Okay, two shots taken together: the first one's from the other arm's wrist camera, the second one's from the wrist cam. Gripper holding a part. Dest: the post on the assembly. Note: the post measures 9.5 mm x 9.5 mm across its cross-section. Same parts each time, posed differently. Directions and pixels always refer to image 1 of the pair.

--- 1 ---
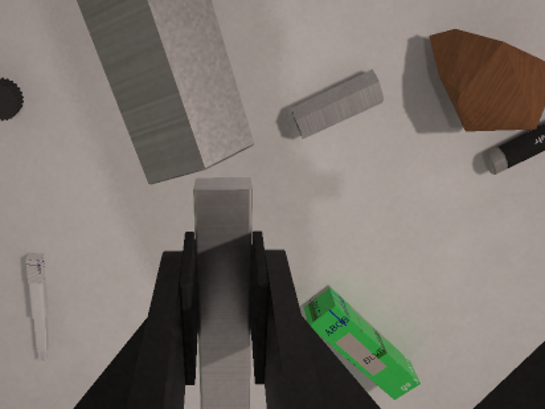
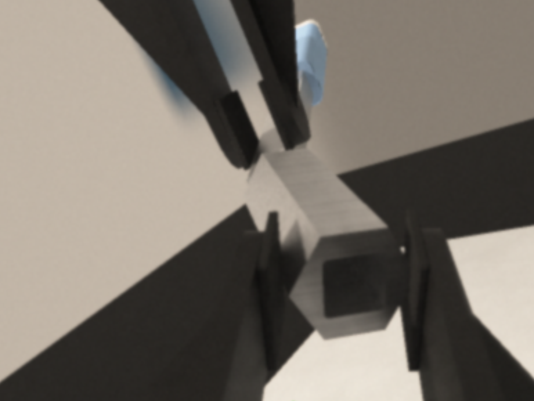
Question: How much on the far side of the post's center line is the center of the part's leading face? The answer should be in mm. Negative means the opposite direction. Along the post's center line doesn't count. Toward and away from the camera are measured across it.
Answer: -0.1

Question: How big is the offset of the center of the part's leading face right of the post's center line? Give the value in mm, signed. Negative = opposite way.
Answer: -4.0
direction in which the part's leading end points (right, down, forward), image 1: [0.33, 0.85, 0.41]

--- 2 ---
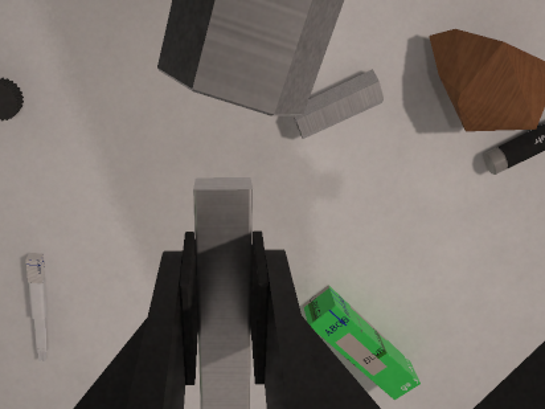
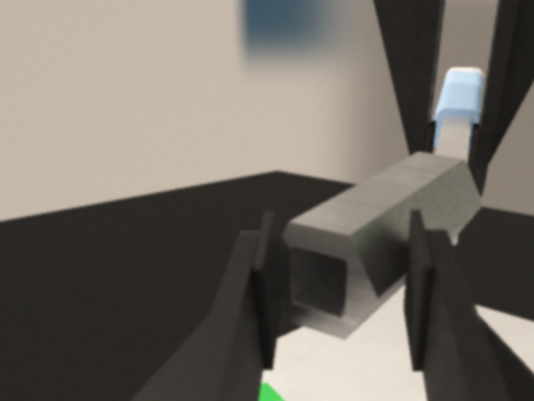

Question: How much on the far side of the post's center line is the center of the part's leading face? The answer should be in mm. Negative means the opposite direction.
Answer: -13.6

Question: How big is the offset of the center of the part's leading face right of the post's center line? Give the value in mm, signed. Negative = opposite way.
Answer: +1.3
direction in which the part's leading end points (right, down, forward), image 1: [-0.28, 0.83, 0.48]

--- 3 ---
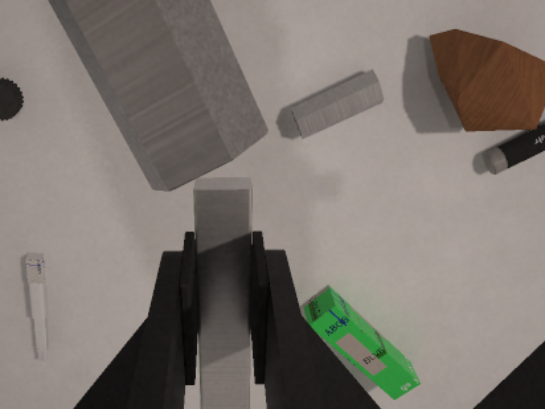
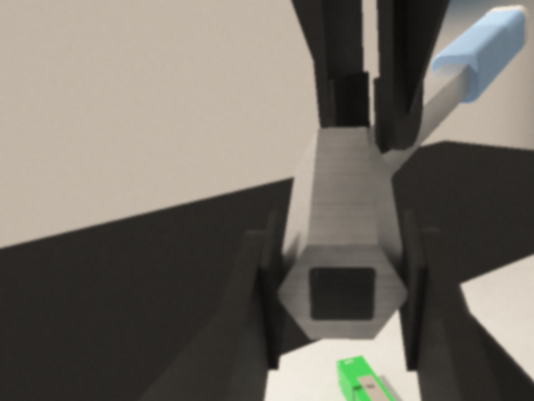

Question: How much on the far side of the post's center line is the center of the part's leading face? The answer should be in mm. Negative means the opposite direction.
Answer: -6.2

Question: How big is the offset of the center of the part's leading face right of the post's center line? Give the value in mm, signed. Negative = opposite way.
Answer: -2.1
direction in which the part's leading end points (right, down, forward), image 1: [0.46, 0.81, 0.36]

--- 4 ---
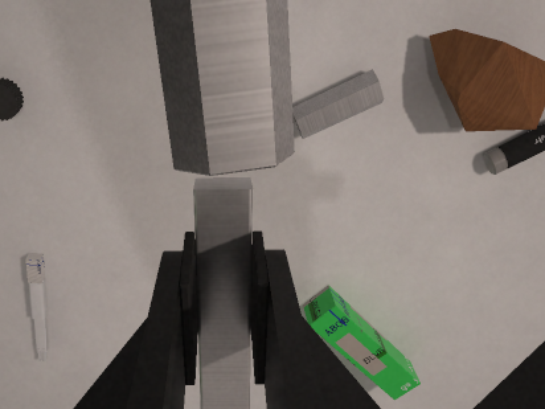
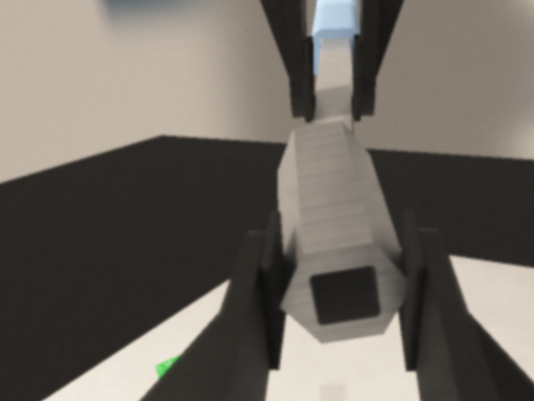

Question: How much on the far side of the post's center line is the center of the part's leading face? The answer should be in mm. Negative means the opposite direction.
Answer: +0.9

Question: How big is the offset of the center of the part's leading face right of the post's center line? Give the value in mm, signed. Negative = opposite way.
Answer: +2.0
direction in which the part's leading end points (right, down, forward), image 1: [0.12, 0.90, 0.43]

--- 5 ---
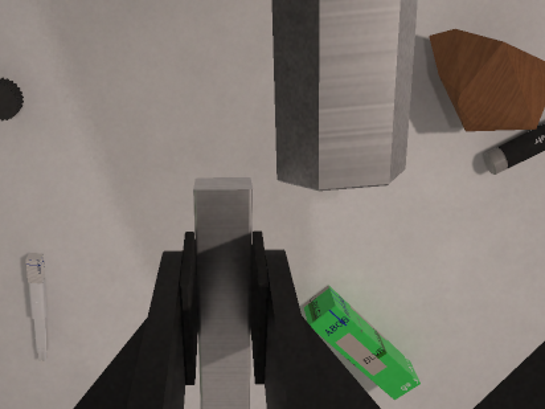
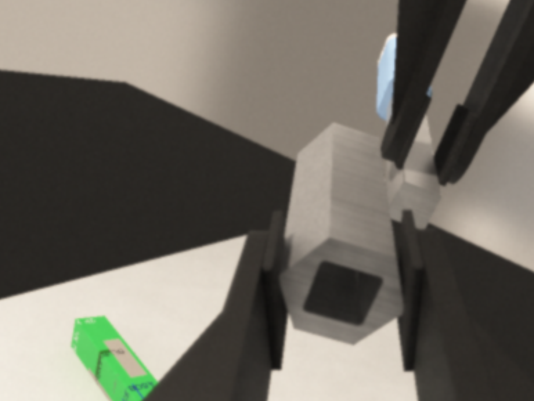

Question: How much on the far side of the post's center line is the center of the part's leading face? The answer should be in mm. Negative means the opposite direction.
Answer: -1.5

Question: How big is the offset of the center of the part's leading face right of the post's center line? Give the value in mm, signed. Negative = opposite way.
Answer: +18.8
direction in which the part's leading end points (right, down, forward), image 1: [0.08, 0.90, 0.44]
